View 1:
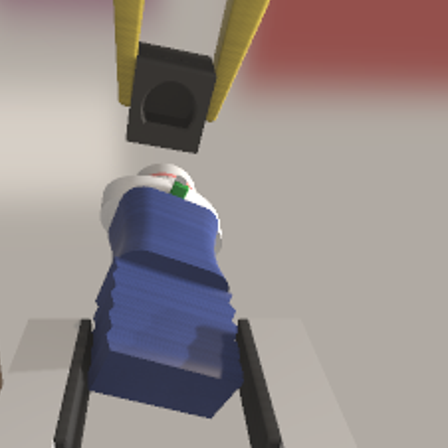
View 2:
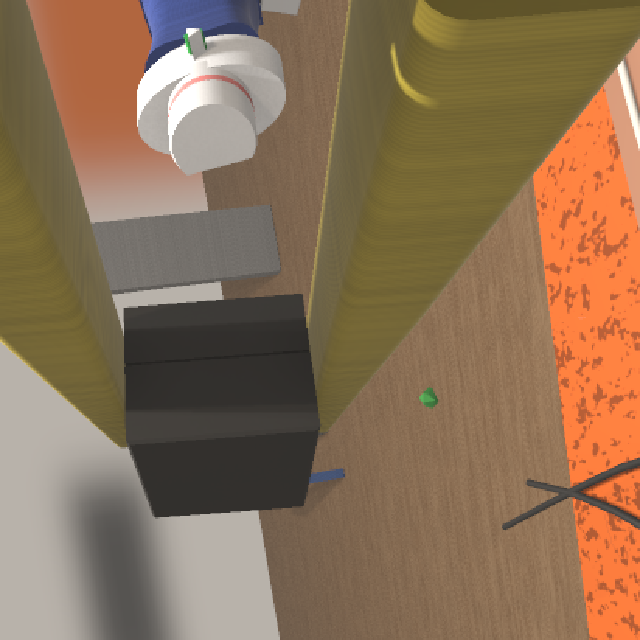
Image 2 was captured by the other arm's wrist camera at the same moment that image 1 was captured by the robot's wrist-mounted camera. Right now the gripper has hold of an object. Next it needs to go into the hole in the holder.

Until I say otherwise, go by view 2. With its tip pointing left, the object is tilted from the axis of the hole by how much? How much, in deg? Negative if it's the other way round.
0.0
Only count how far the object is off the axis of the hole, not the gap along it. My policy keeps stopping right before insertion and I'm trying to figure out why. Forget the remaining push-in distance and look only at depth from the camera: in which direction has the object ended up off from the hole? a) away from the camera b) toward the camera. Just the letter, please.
a
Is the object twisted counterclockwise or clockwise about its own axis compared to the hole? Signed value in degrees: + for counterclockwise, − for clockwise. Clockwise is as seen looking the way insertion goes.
-11.8
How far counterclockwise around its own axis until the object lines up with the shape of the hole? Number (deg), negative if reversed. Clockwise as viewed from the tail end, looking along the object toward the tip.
11.8
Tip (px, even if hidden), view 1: (161, 192)
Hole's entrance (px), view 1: (168, 110)
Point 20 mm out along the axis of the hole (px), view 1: (169, 129)
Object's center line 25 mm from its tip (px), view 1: (162, 233)
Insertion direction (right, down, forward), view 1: [0.00, -0.72, 0.70]
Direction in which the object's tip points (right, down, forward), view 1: [0.00, -0.72, 0.70]
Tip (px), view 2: (213, 145)
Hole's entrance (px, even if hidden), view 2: (217, 356)
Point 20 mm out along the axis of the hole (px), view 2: (211, 285)
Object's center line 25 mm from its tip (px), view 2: (208, 81)
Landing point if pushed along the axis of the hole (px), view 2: (232, 363)
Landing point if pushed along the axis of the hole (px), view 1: (160, 115)
